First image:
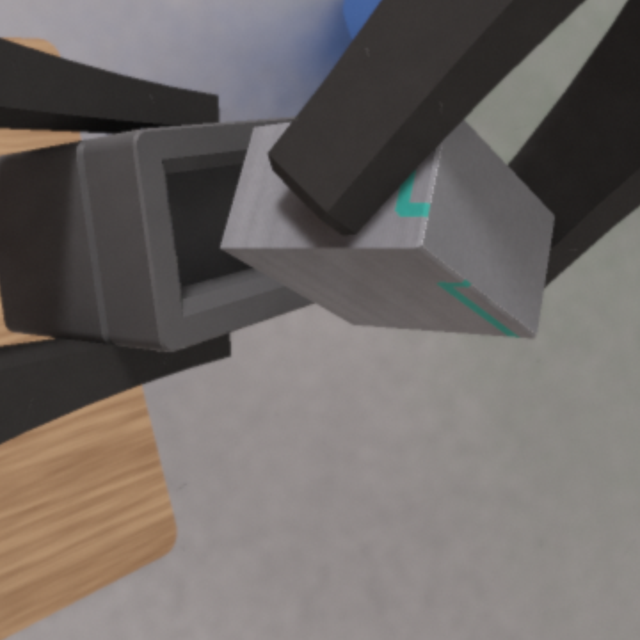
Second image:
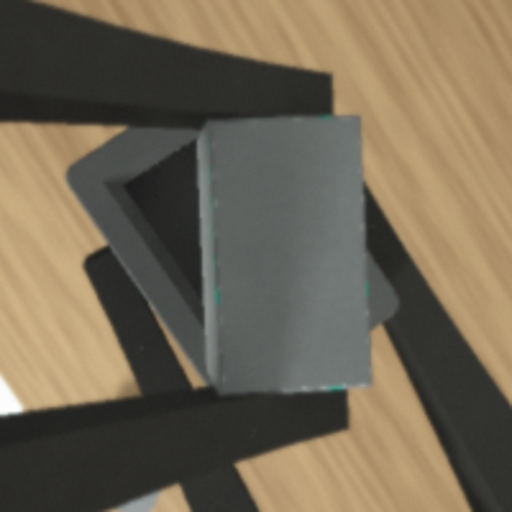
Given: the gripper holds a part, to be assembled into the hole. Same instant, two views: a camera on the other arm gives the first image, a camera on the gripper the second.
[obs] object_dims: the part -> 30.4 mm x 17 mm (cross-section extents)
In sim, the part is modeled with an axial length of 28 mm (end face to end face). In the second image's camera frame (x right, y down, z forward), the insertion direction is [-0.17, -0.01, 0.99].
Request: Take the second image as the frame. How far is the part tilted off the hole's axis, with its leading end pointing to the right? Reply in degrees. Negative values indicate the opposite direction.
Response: 0
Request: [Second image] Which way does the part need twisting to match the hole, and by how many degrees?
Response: Counterclockwise, 32°
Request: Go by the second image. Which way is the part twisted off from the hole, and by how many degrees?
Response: Clockwise, 32°
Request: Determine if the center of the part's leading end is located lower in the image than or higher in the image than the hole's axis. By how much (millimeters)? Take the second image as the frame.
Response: 1.2 mm lower
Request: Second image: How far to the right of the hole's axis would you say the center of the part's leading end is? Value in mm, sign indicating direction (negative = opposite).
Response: 2.9
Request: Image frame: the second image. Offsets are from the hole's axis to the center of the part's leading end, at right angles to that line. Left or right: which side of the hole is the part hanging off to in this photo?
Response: right
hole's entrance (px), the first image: x=259, y=220
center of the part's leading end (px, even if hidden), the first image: x=304, y=232
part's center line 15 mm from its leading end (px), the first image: x=397, y=230
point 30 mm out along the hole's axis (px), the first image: x=434, y=212
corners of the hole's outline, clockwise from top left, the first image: x=174, y=172, x=317, y=153, x=330, y=260, x=191, y=299
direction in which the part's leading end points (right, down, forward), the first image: [-0.73, 0.02, 0.69]
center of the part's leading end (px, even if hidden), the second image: x=265, y=252
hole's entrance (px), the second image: x=236, y=241
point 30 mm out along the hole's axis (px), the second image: x=258, y=248
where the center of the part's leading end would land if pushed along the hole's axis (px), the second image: x=257, y=249
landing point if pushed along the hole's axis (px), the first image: x=249, y=234
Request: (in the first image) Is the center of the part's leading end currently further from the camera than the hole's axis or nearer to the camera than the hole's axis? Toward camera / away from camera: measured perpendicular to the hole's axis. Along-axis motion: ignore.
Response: nearer
